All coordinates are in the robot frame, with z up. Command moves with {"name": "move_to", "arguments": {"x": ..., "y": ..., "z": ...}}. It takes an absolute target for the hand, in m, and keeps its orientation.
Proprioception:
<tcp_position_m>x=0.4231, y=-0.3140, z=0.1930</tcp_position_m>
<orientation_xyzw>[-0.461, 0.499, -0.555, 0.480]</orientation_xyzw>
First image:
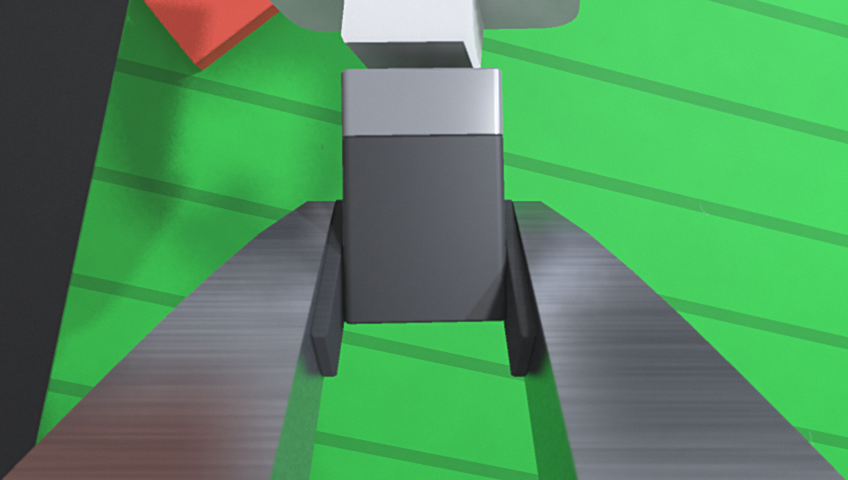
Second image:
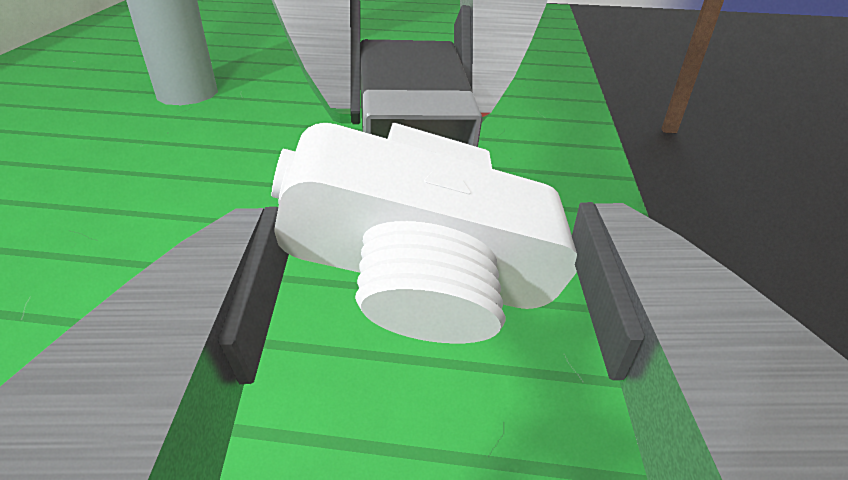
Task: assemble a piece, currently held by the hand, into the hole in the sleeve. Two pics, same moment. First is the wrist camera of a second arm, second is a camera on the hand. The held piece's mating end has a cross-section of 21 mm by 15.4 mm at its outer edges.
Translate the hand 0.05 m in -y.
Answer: {"name": "move_to", "arguments": {"x": 0.4231, "y": -0.3640, "z": 0.1930}}
